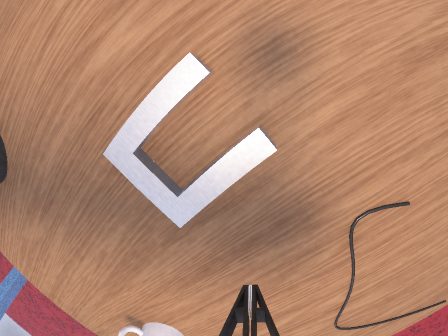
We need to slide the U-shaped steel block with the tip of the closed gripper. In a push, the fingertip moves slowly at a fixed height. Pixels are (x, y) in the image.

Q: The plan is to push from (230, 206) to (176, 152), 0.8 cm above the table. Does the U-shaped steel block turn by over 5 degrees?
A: No
